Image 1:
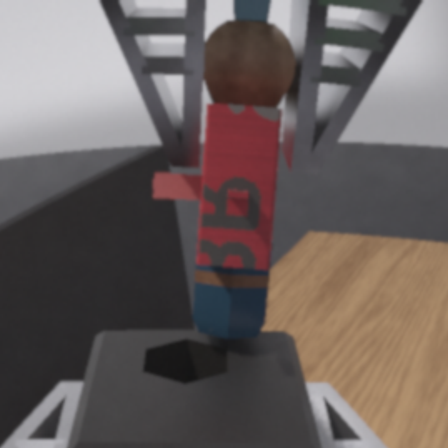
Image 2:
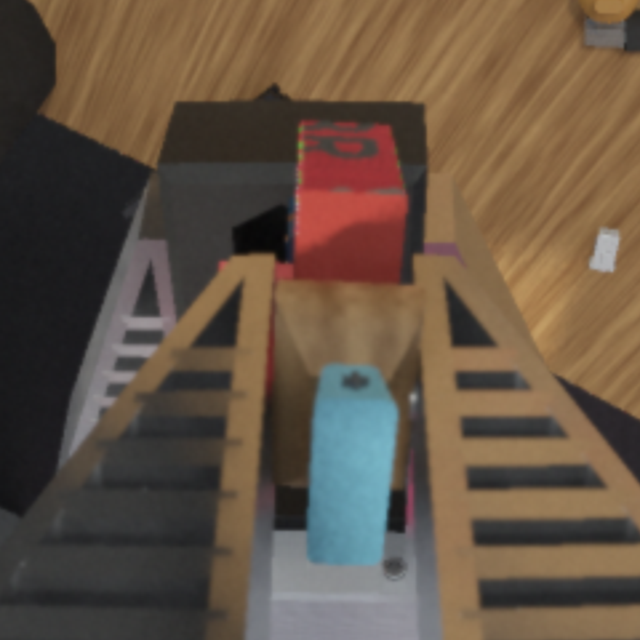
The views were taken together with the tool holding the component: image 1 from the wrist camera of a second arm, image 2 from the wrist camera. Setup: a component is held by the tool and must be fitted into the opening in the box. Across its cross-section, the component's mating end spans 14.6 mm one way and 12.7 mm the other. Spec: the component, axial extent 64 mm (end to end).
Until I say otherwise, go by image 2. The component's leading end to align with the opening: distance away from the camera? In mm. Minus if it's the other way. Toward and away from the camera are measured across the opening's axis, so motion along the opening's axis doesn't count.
+8.0
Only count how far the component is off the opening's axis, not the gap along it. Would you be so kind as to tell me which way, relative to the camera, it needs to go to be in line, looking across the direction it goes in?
Away from the camera
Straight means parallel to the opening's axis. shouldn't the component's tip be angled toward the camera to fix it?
yes
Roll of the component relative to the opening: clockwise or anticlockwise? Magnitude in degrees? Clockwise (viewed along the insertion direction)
clockwise, 4 degrees
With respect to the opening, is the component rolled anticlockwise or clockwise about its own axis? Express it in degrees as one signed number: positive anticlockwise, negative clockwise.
-4
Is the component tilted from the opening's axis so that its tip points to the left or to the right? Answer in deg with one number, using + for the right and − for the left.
-2
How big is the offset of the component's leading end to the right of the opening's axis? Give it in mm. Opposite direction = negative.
+6.8
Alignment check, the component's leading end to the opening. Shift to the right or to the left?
left
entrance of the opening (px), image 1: (186, 360)
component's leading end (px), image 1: (228, 331)
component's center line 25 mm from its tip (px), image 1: (238, 191)
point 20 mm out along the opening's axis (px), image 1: (185, 249)
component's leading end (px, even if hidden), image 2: (334, 218)
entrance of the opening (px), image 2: (283, 251)
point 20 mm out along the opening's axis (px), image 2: (272, 343)
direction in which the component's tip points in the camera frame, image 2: [-0.04, -0.53, 0.85]
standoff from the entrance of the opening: 2.0 mm
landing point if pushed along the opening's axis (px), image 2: (334, 210)
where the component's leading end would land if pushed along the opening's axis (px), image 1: (227, 341)
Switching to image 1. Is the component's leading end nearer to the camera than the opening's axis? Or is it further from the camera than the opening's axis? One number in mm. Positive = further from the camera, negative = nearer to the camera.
+7.5
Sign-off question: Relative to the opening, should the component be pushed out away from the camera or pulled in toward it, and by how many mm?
In toward the camera, 7.5 mm
